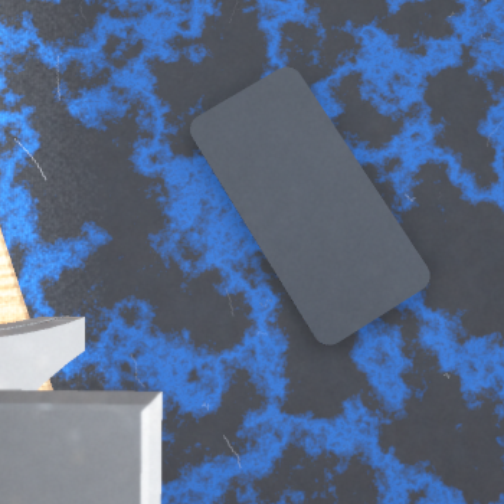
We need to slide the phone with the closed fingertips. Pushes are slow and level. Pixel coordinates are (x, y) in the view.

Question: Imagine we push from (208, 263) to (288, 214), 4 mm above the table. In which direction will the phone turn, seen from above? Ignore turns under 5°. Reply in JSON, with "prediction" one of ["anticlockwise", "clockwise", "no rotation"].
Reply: {"prediction": "no rotation"}
